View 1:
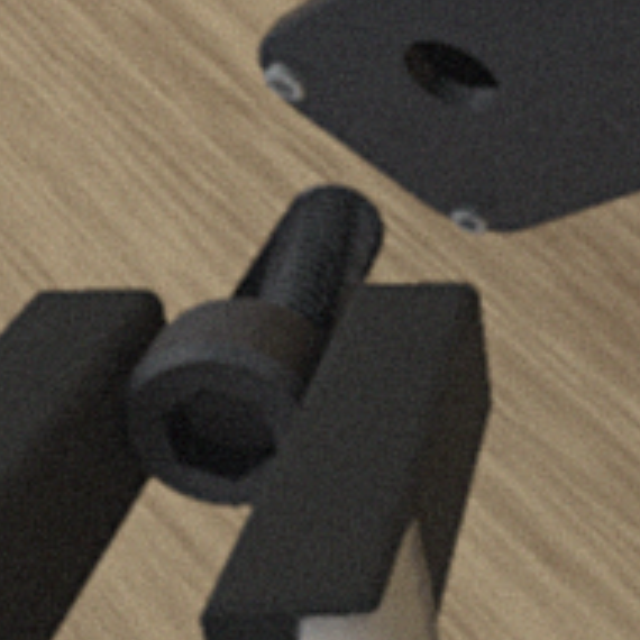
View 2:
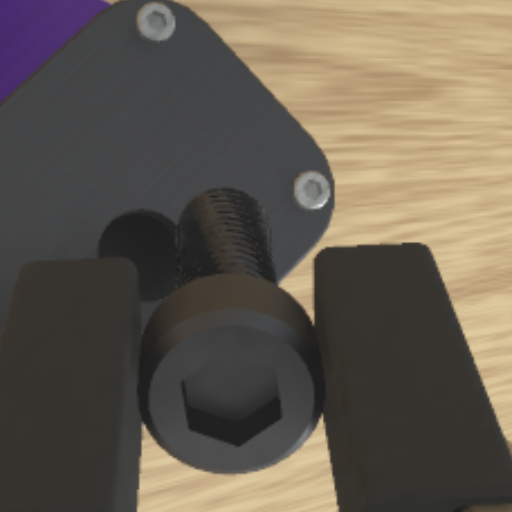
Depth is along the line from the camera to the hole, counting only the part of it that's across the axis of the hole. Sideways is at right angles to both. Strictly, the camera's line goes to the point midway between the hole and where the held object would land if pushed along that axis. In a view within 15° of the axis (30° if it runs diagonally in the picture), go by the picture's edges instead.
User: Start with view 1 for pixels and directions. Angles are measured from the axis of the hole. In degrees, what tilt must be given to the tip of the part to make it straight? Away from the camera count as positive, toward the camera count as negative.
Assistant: -35°

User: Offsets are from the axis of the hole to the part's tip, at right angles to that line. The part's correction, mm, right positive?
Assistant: 3.1 mm

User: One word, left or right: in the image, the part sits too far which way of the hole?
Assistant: left
